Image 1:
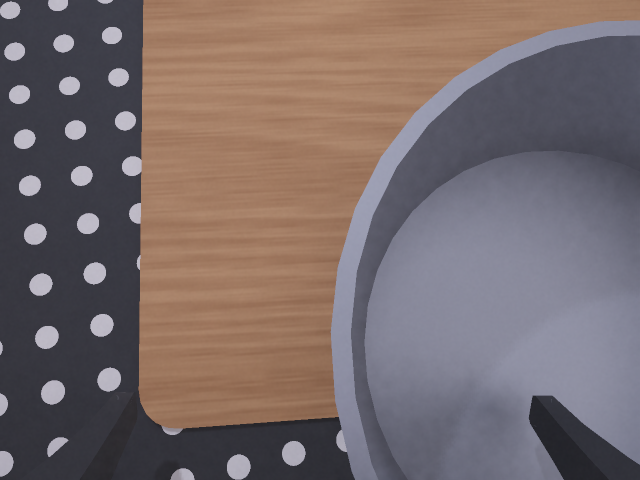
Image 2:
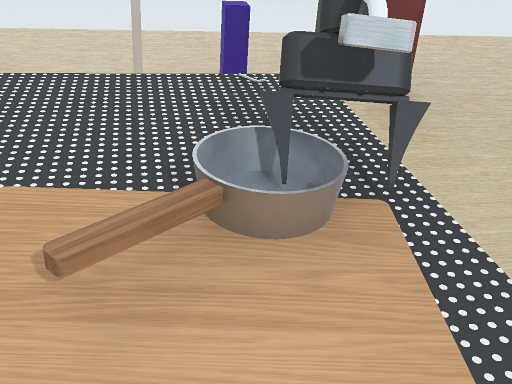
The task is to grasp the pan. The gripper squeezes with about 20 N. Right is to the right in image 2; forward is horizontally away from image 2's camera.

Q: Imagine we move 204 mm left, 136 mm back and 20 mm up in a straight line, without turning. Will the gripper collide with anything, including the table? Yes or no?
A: Yes
